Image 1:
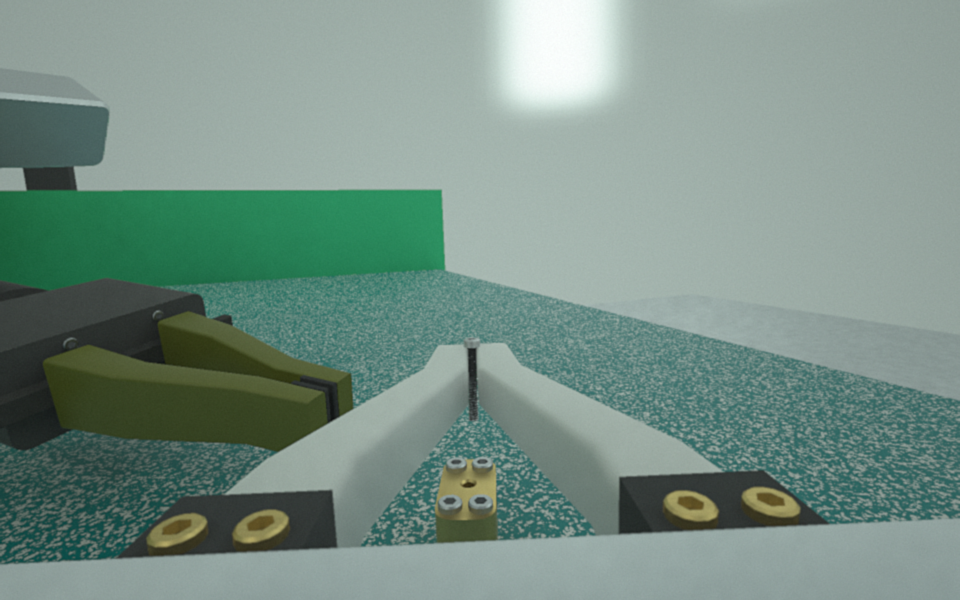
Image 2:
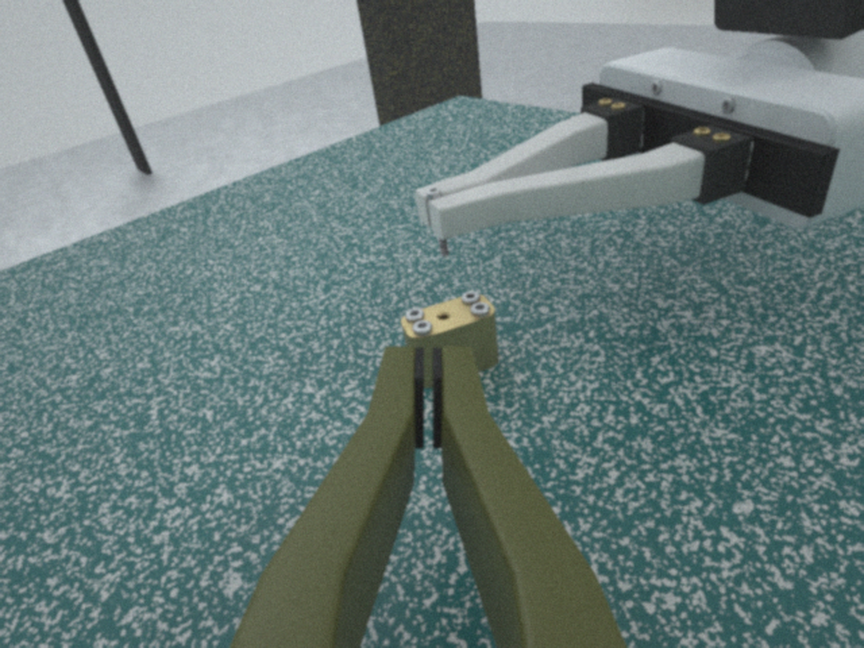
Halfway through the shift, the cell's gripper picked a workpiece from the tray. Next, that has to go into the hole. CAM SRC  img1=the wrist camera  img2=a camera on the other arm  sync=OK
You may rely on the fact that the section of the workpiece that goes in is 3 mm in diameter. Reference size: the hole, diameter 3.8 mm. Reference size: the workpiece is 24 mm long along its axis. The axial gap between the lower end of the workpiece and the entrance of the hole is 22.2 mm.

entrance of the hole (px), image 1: (468, 483)
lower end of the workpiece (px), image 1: (473, 420)
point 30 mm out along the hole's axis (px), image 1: (464, 388)
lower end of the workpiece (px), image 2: (445, 255)
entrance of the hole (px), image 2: (443, 316)
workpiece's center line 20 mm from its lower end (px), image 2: (435, 200)
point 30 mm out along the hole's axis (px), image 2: (432, 240)
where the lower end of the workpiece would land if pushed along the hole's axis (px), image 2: (452, 308)
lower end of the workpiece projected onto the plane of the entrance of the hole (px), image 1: (476, 491)
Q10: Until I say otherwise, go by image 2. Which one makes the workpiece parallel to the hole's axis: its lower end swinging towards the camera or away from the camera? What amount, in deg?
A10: 0°
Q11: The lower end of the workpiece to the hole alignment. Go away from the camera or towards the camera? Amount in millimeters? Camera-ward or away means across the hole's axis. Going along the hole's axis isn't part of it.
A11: towards, 4 mm
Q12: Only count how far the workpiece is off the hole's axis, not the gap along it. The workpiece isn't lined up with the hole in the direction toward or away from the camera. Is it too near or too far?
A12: Too far
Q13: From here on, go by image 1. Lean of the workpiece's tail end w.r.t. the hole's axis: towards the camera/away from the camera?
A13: away
